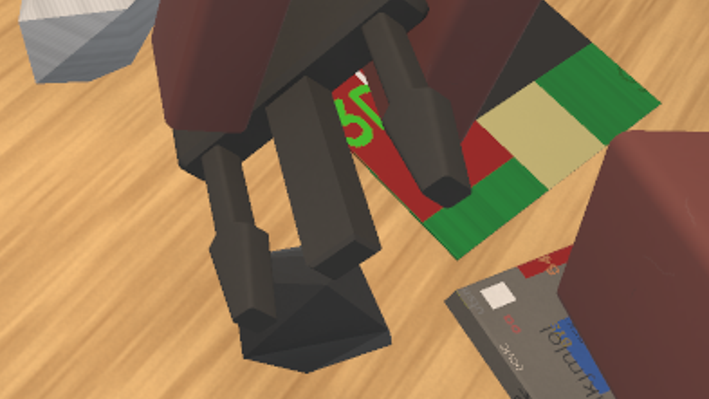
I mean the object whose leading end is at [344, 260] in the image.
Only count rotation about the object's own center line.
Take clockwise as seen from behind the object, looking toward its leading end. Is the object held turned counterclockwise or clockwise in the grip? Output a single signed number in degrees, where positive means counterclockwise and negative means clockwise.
31.3
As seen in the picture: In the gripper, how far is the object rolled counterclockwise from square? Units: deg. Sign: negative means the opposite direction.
-31.3
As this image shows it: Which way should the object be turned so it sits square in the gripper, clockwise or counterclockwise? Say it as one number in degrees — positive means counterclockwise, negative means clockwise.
31.3
